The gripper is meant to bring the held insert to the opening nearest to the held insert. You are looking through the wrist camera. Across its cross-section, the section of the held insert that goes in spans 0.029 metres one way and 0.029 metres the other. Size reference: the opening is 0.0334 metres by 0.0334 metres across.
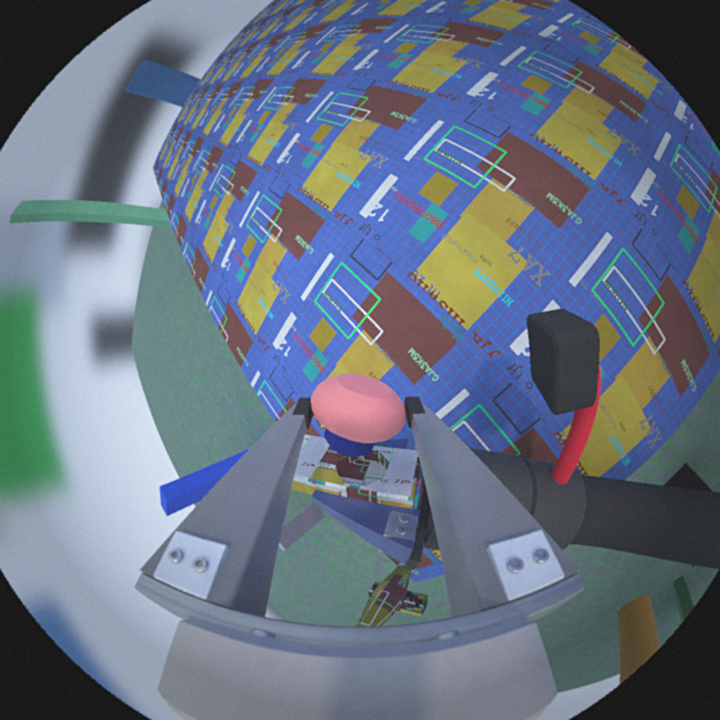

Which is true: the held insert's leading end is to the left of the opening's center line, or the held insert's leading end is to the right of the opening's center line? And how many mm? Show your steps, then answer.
Leading end at x=349, y=441, opening at x=361, y=465
Gap along the axis ≈ 22.9 mm
Pushed straight in, it lands at x=352, y=468
Its miss has a component of 9.5 px to the left
Scale that way ≈ 1.55 px/mm
Offset = 9.5 / 1.55 = 6.1 mm
So: 6.1 mm left
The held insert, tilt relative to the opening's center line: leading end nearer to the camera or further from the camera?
Nearer
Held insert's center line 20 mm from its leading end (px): x=357, y=413
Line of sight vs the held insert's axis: 55°
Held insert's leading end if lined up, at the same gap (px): x=359, y=439
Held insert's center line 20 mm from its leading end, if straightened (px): x=346, y=413
